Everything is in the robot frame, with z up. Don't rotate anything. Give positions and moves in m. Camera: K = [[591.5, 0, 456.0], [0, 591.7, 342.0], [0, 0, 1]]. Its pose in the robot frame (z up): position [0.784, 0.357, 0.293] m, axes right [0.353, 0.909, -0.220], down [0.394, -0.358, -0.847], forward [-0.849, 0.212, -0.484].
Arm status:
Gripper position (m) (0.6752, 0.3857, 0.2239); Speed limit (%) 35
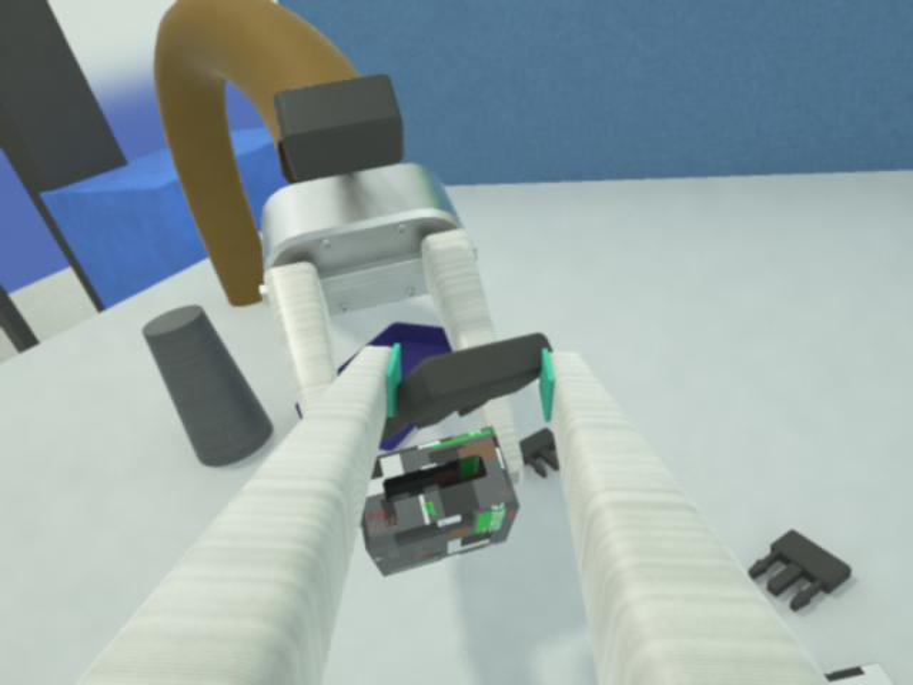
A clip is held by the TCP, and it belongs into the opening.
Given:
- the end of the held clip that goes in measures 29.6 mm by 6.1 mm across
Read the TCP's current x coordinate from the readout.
0.6752 m

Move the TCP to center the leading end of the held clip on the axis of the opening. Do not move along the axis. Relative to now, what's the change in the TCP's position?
(0.0064, -0.0005, -0.0041)

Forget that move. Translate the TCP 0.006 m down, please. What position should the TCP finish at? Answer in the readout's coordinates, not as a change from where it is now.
(0.6752, 0.3857, 0.2179)
